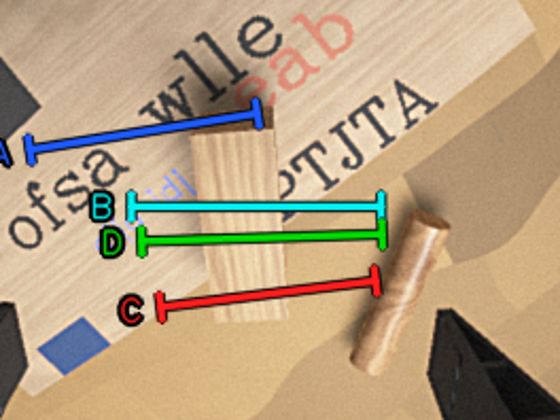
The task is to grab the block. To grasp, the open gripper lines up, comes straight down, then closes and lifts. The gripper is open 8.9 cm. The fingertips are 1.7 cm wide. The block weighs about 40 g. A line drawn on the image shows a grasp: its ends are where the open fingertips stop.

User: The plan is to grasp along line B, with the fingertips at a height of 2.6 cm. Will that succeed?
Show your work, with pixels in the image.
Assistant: Open fingertips: [131, 206] and [381, 206]
Way in: clear.
The fingers overlap it by 0.8 cm from their tips.
Width at the pads: 2.7 cm
Once gripped, the pads press on it head-on.
Weight: about 40 g
Center of mass: [244, 214], 0.7 cm horizontally from the middle of where it's gripped
The pads can hold that.
Answer: Yes.
